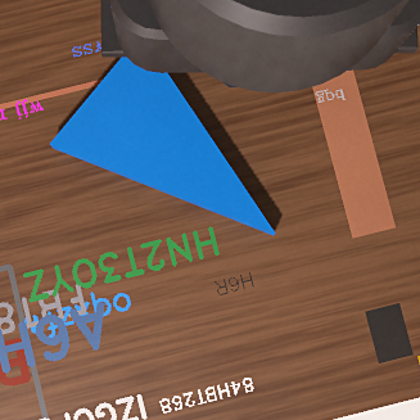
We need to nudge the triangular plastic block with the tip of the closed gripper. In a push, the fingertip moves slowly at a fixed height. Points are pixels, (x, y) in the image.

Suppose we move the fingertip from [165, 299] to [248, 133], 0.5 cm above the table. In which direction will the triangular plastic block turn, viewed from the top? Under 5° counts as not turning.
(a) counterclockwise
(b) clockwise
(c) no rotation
a

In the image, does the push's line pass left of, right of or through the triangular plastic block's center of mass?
Right of it

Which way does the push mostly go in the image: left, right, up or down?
up
